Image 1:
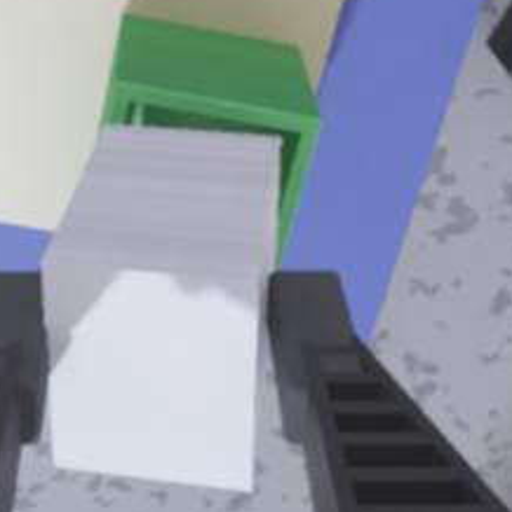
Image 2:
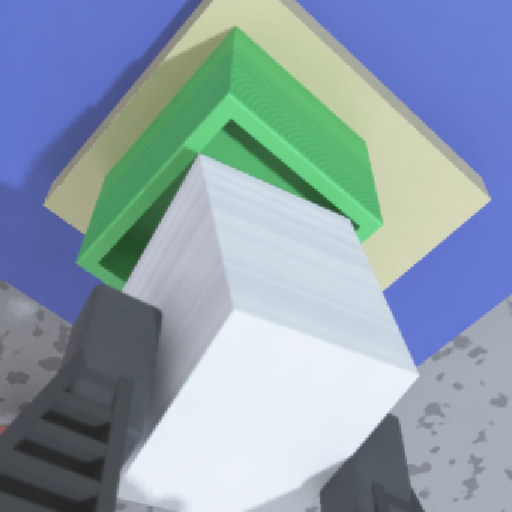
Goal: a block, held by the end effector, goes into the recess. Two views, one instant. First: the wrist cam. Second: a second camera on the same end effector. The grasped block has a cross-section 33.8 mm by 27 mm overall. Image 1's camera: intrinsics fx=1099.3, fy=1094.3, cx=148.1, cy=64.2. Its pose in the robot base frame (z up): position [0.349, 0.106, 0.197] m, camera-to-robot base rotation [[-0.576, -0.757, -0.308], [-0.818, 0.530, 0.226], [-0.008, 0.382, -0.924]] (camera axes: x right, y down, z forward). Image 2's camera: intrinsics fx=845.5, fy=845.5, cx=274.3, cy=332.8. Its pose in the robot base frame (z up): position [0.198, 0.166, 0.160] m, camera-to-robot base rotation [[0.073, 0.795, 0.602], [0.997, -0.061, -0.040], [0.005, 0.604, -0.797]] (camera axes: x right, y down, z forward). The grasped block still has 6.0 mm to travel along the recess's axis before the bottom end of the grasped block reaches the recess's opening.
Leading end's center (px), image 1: [191, 223]
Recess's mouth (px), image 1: [192, 210]
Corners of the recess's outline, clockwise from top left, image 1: [128, 100], [302, 132], [251, 311], [90, 284]
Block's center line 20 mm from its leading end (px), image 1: [170, 300]
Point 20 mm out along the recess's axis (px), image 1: [196, 278]
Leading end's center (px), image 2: [225, 270]
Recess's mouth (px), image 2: [227, 245]
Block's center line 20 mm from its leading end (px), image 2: [242, 351]
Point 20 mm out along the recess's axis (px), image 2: [221, 315]
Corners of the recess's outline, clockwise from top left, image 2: [230, 117], [360, 226], [224, 350], [97, 263]
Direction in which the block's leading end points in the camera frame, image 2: [-0.17, -0.63, 0.75]
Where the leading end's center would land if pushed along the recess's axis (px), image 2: [226, 251]
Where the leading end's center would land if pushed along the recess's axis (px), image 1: [189, 204]
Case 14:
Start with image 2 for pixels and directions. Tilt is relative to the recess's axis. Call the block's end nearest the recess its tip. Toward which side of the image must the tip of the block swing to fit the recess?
Right
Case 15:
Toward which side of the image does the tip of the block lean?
Left
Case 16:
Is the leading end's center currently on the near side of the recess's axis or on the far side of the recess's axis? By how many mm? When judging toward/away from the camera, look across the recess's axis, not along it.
1.2 mm to the far side
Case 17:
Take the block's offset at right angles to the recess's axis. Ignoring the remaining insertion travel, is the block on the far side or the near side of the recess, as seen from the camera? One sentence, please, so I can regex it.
It is on the far side.
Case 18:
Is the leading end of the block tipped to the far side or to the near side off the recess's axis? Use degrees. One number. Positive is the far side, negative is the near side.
-2
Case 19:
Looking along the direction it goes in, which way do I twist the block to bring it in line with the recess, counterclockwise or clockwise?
Twist it 12° clockwise.
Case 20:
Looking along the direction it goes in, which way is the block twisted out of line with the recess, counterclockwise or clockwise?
It's twisted 12° counterclockwise out of line.
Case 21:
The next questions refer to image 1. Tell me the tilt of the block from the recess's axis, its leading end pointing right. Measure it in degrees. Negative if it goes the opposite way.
+10
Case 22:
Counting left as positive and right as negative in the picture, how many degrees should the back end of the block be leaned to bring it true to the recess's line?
-10°
